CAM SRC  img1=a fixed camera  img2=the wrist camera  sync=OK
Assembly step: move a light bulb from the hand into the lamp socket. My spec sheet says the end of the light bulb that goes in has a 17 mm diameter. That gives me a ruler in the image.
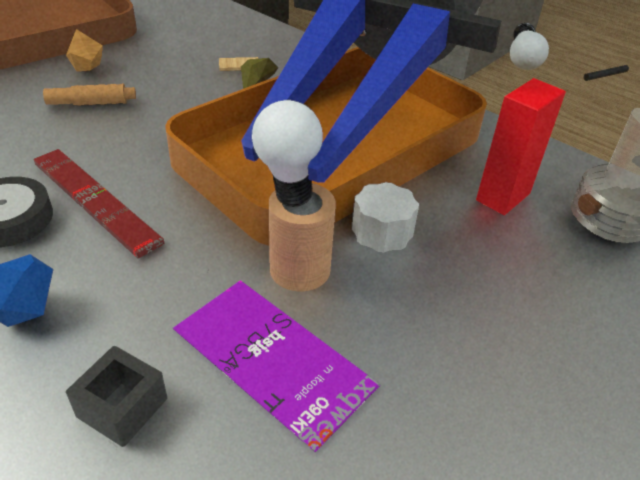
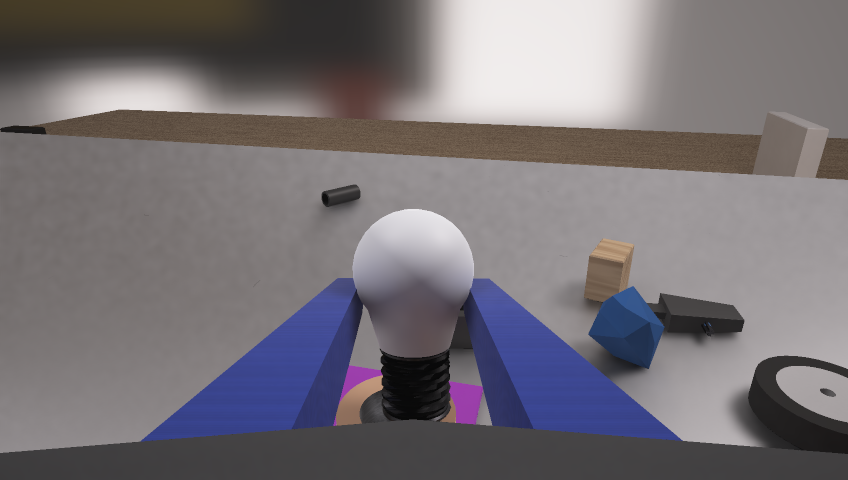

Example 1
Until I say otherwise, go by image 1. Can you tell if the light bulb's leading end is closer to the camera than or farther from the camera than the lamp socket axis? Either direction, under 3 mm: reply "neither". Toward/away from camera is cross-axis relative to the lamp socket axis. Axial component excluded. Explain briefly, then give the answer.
Image 1: bottom at [294, 193], lamp socket at [302, 202]
Image 2: bottom at [416, 410], lamp socket at [396, 411]
Let g be the gap along the axis, d the offset away from image 1's camera, and s the offset to the right in image 1
s ≈ -3.6 mm
In image 1 it looks 3.9 mm out along the axis: 0.78 g + 0.63 d + 0.01 s = 3.9
In image 2 it looks 0.0 mm out along the axis: 0.76 g - 0.6 d - 0.27 s = 0.0
Solving: g = 1.8 mm, d = 4.0 mm
Final answer: farther
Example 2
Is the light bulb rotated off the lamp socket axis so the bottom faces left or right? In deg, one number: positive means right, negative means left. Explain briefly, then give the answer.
Bottom at [294, 193]
30 mm back along its center line: [288, 145]
If it were straight, that would be at [295, 135]
The difference has a component of 6.6 px left
At about 2.45 px/mm, that's 6.6 / 2.45 = 2.7 mm
Its back end leans asin(2.7 / 30) = 5° that way, so its bottom points right
Final answer: 5
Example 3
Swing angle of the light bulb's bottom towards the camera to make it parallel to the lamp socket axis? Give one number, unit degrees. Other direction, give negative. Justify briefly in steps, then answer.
Bottom at [294, 193]
30 mm back along its center line: [288, 145]
If it were straight, that would be at [295, 135]
The difference has a component of 8.2 px closer to the camera
At about 1.36 px/mm, that's 8.2 / 1.36 = 6.0 mm
Its back end leans asin(6.0 / 30) = 12° that way, so its bottom points farther from the camera
Final answer: 12
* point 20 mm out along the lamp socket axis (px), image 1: [303, 165]
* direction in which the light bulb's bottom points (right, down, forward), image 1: [0.05, 0.60, 0.80]
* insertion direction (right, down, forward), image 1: [-0.04, 0.75, 0.66]
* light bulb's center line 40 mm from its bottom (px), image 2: [412, 248]
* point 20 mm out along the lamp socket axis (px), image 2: [394, 342]
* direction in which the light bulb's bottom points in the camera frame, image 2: [0.02, 0.99, 0.16]
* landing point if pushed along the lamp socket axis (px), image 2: [416, 416]
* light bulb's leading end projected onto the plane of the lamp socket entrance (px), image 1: [294, 196]
